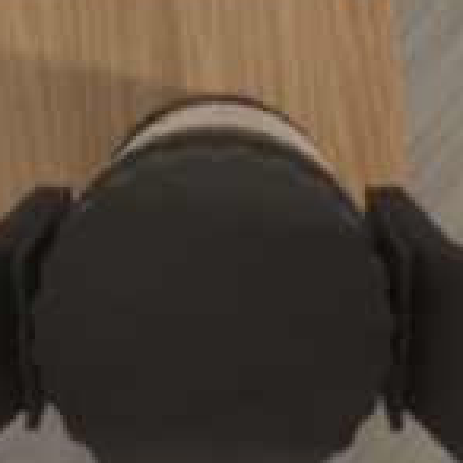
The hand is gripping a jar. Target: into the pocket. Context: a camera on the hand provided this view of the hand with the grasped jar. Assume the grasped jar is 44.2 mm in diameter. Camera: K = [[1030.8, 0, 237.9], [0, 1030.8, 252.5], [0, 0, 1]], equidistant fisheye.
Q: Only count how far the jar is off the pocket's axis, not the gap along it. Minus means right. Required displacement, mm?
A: 1.2 mm

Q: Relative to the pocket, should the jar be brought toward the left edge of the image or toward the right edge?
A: It should be brought toward the left edge.

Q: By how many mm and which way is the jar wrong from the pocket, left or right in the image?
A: 1.2 mm right

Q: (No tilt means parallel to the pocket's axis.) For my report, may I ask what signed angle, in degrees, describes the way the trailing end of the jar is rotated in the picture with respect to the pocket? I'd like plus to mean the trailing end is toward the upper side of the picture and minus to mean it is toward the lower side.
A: -6°
